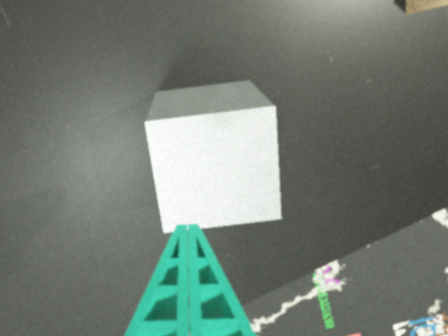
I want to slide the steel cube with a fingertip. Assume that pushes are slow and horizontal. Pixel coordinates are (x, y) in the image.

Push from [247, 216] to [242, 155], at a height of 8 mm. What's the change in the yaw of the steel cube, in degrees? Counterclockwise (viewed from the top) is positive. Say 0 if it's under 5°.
10

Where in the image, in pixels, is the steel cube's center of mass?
[211, 147]
